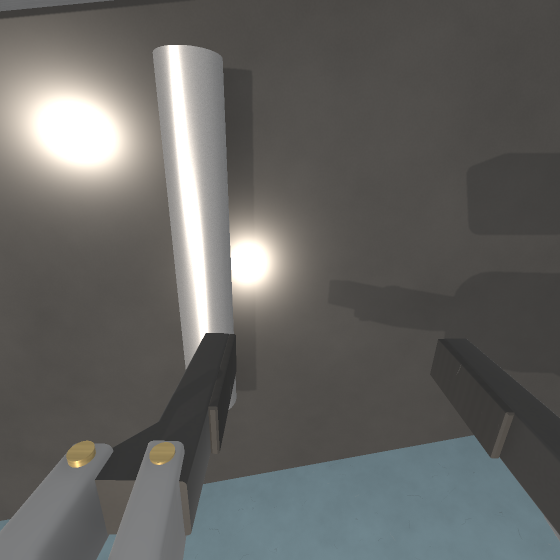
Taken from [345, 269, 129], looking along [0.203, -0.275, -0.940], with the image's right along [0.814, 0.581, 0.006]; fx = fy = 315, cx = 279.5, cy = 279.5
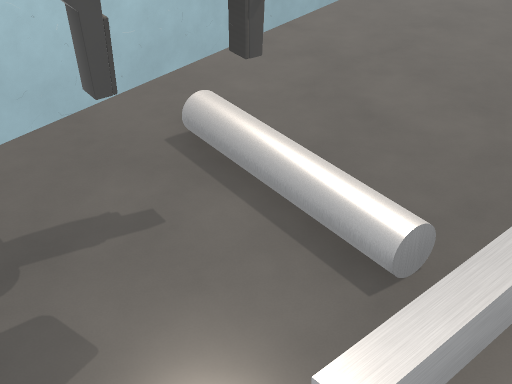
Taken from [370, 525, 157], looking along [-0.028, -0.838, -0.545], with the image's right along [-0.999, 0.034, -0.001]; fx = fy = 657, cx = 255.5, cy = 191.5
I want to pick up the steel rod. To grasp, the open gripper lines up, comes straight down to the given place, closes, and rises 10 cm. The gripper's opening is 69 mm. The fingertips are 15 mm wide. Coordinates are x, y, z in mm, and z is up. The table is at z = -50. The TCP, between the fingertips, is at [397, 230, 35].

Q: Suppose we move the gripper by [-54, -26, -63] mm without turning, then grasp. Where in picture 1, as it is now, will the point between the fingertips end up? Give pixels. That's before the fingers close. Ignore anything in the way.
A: [203, 269]

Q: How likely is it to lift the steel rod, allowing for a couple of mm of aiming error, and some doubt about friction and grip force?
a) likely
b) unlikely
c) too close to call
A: b

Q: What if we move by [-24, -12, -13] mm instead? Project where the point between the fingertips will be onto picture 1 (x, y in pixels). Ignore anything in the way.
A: [261, 326]

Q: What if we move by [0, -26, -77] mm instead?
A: [286, 312]

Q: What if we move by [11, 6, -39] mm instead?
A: [346, 310]
